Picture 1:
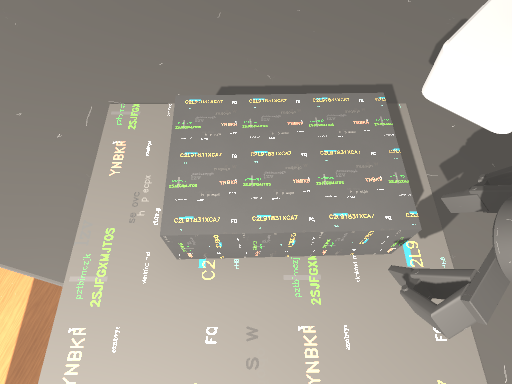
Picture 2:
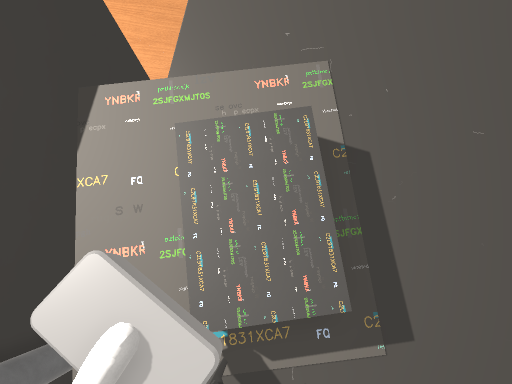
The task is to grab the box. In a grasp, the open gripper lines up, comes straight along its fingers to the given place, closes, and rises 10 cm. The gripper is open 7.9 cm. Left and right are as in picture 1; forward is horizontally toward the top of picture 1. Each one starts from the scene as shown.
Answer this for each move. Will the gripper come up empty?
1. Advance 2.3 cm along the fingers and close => Yes
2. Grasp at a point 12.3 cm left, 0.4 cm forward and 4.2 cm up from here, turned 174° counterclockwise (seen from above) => Yes
